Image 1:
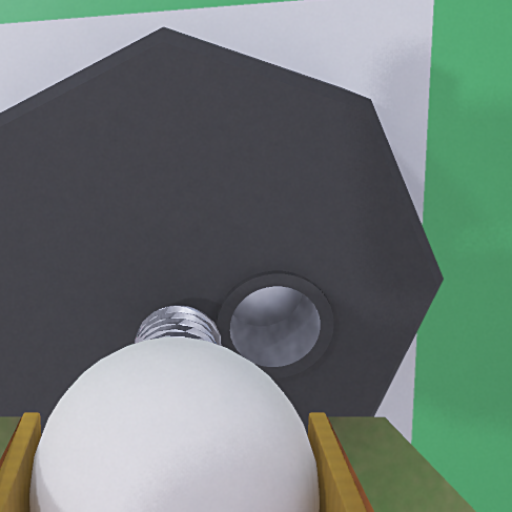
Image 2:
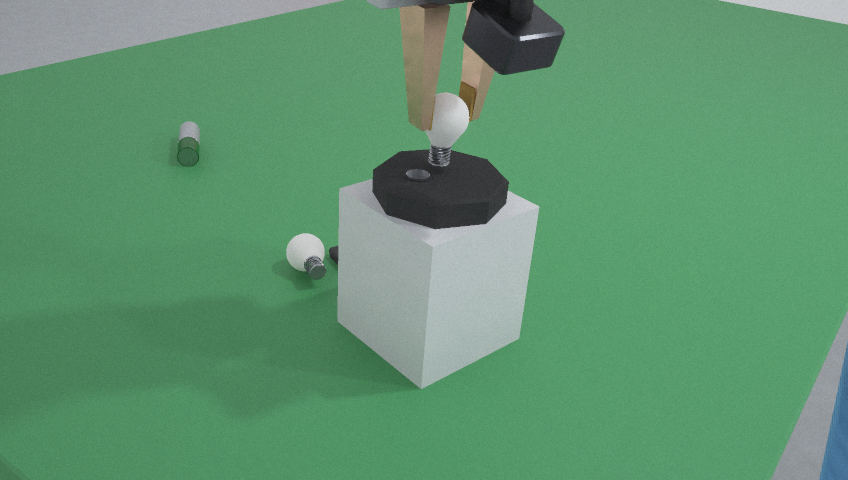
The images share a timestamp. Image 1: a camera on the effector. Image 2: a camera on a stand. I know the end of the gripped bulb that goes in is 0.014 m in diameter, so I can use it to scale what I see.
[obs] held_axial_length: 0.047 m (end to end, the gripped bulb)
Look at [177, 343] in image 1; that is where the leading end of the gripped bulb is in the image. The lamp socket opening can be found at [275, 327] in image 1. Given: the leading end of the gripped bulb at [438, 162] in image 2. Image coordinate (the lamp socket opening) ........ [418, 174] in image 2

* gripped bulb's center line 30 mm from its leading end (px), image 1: [174, 471]
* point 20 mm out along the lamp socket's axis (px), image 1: [299, 402]
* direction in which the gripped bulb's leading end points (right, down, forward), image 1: [0.02, -0.22, 0.97]
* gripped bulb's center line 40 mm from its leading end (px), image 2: [446, 104]
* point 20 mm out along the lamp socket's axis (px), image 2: [419, 145]
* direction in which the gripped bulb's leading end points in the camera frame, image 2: [-0.12, 0.84, 0.53]
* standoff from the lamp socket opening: 0.46 cm
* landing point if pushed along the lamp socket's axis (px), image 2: [438, 169]
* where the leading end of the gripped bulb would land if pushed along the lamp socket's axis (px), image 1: [177, 328]
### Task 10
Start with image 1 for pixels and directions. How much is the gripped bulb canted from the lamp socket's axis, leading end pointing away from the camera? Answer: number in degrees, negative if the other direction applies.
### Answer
4
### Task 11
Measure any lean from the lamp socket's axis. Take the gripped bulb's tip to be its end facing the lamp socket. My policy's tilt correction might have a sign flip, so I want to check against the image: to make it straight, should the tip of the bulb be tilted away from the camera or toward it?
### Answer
The tip should be tilted toward the camera.
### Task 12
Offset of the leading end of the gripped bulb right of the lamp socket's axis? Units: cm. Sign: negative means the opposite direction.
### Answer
-1.61
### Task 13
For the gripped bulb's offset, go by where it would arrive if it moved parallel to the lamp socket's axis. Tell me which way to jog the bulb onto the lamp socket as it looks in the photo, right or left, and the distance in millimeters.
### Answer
Right, 16.1 millimeters
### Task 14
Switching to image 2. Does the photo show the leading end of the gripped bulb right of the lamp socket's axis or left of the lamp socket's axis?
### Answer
right
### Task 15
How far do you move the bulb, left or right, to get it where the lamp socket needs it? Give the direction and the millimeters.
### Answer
12.6 mm left
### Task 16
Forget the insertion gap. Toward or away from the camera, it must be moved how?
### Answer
Toward the camera
